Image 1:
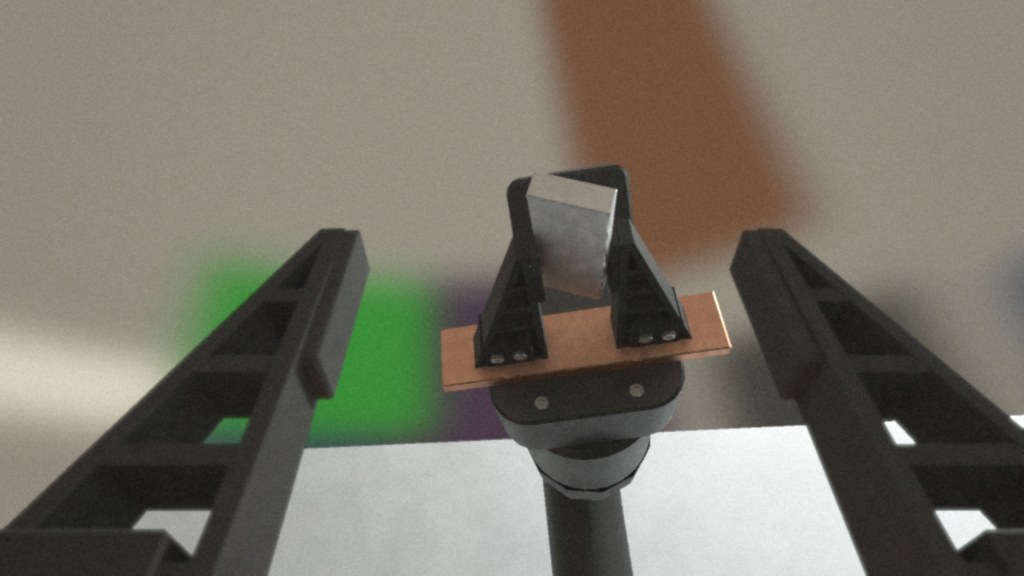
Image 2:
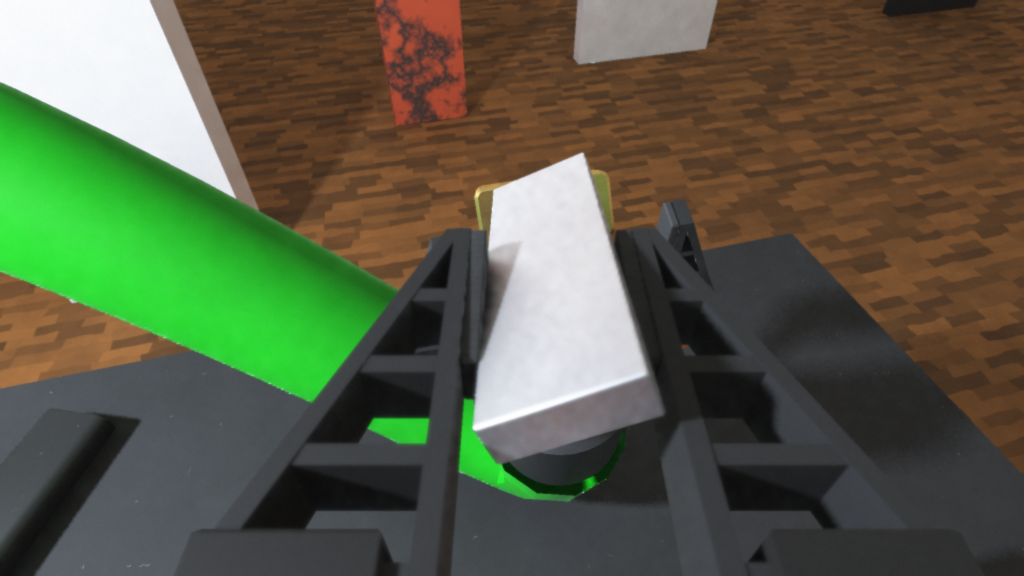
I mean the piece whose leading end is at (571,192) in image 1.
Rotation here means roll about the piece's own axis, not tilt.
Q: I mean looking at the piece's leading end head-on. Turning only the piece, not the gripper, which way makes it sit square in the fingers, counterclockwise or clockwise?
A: counterclockwise
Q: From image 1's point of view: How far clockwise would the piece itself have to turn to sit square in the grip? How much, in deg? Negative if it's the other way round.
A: -24
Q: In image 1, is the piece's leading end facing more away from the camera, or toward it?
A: toward
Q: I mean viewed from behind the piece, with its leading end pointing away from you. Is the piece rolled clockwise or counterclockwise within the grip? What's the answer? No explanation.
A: counterclockwise
